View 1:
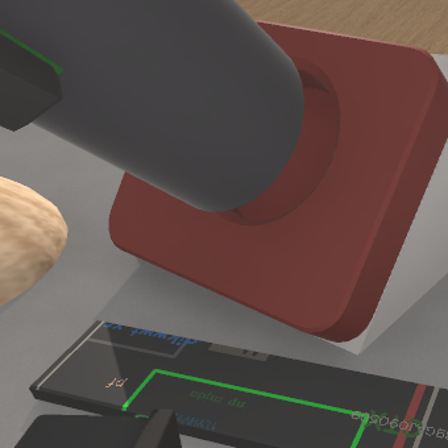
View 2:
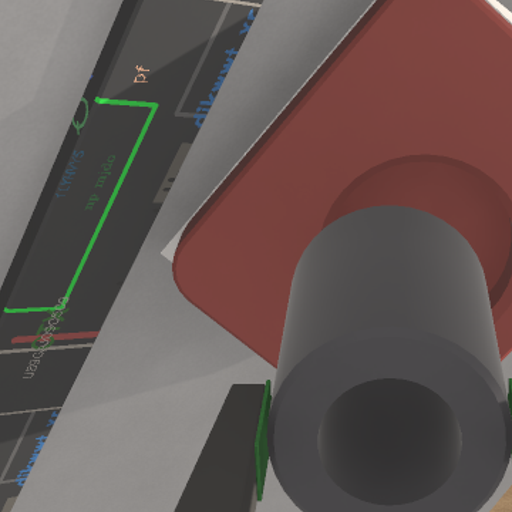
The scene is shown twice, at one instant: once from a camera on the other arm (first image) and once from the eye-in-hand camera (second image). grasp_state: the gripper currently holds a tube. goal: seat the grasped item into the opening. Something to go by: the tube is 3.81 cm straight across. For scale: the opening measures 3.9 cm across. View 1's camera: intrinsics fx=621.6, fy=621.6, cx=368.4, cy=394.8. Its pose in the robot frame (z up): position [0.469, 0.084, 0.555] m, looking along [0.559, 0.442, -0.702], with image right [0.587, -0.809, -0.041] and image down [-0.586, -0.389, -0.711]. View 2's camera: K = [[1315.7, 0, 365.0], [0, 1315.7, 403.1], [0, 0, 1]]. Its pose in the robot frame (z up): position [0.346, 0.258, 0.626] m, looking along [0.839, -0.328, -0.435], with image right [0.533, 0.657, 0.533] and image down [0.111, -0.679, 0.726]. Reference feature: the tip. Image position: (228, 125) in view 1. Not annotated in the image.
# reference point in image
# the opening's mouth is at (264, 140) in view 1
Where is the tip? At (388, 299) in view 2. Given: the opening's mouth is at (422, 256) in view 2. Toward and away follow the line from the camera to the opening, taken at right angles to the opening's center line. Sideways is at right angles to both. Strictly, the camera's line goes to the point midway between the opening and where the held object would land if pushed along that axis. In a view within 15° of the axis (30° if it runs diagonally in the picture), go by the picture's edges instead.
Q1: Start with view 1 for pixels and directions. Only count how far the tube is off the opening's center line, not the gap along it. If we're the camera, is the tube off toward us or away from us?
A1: toward us
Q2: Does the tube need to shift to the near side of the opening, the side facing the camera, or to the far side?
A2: far
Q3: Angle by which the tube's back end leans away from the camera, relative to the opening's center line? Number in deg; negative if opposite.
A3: -1
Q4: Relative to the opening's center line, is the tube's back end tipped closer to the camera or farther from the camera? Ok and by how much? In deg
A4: Closer, 1°
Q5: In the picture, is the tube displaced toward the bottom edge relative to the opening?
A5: Yes
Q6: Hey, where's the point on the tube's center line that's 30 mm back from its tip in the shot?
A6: (119, 44)
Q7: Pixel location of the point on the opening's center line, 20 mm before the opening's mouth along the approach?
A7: (209, 98)
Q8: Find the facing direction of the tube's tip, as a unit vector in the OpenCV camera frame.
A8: [0.43, 0.08, 0.90]
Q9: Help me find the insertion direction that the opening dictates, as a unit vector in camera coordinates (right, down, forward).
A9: [0.44, 0.09, 0.89]
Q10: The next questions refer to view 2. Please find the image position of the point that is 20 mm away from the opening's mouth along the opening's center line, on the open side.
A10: (426, 292)
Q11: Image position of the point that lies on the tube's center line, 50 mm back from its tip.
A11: (389, 417)
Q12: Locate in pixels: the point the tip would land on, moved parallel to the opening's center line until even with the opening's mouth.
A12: (387, 267)
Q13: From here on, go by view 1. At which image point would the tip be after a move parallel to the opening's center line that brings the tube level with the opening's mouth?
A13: (277, 161)
